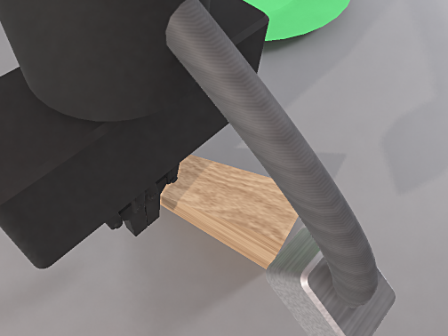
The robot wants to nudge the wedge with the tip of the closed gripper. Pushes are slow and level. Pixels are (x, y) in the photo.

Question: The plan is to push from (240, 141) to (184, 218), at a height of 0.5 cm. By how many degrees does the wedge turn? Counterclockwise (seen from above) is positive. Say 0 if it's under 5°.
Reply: 51
